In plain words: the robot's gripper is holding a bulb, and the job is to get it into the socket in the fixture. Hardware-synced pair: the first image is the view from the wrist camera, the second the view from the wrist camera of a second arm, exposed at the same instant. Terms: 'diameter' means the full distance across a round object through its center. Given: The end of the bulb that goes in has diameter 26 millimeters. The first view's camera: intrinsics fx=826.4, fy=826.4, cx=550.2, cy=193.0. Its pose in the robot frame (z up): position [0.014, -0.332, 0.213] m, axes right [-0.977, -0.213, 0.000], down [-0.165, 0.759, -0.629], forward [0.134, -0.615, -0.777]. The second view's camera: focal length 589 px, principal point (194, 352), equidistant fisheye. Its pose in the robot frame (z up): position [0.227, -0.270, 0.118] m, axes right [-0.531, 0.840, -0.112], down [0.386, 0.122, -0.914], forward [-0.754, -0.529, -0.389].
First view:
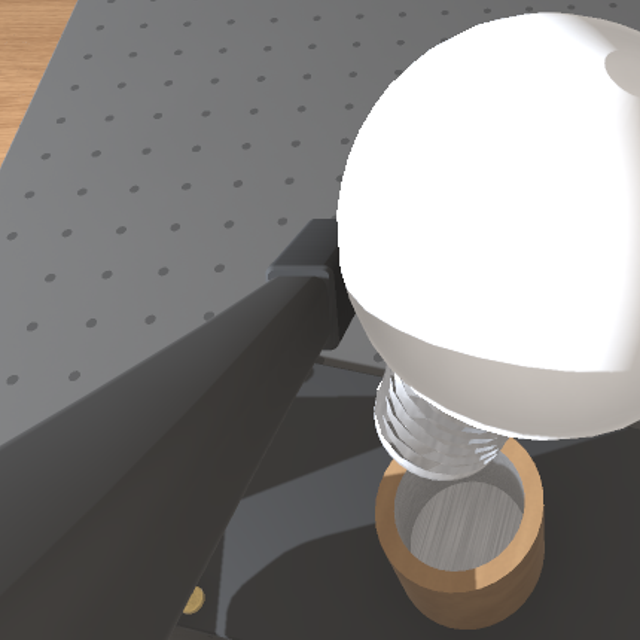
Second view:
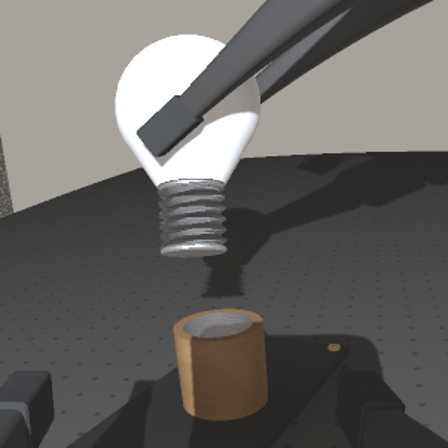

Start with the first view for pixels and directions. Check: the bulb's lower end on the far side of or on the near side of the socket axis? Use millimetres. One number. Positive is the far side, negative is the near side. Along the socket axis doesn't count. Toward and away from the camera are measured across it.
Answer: +6.2
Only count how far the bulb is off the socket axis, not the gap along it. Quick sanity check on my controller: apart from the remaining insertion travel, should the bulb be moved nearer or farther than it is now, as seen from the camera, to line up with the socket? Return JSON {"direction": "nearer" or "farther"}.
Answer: {"direction": "nearer"}
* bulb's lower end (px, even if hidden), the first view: (440, 416)
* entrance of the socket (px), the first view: (459, 502)
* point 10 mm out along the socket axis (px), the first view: (455, 485)
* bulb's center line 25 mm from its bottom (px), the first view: (478, 349)
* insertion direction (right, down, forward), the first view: [0.00, 0.63, 0.78]
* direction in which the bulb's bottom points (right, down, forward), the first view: [-0.35, 0.63, 0.69]
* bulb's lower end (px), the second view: (193, 253)
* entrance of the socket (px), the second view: (217, 324)
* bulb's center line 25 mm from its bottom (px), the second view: (191, 188)
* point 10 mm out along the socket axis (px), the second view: (215, 300)
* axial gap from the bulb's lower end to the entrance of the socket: 29.1 mm
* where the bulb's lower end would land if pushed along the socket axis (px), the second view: (202, 325)
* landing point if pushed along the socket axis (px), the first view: (454, 473)
